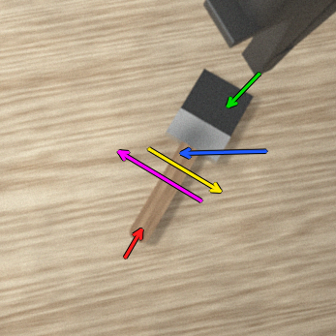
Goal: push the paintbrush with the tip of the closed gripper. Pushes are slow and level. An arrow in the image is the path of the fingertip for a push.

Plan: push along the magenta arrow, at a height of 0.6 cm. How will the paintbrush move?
It slides, and turns clockwise by about 45° (seen from above).
